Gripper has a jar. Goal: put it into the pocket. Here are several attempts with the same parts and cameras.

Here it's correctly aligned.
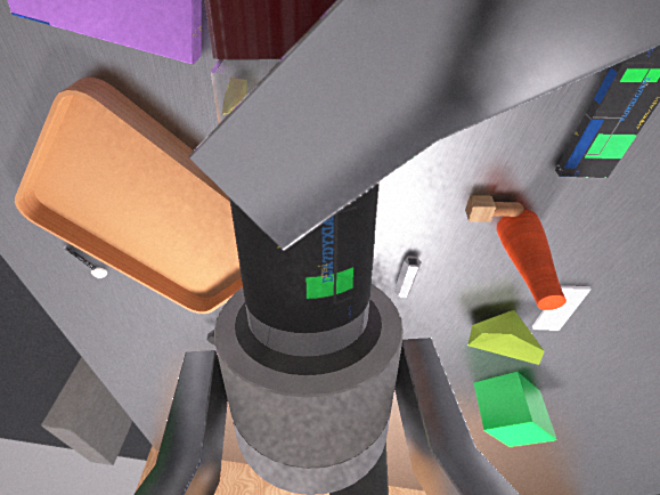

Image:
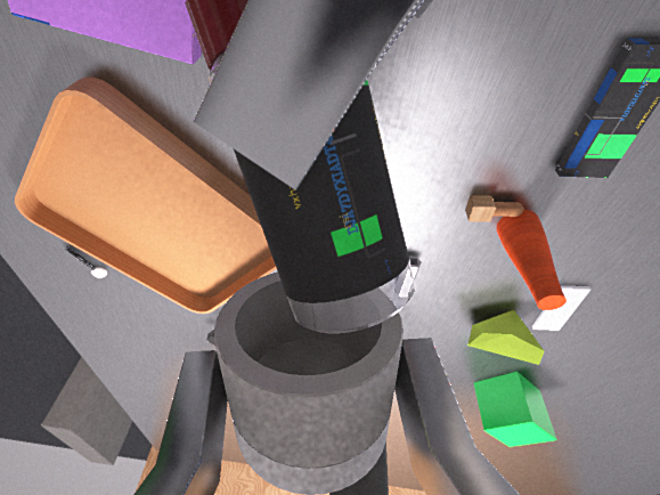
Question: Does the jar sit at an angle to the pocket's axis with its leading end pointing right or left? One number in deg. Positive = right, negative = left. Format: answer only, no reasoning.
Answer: +17

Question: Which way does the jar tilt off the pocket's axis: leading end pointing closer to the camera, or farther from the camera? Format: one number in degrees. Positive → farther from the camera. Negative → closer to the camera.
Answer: -12

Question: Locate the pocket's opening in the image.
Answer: (307, 317)

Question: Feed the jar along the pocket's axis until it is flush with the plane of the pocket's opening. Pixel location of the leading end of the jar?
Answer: (353, 318)

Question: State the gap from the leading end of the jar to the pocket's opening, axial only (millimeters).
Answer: 5 mm
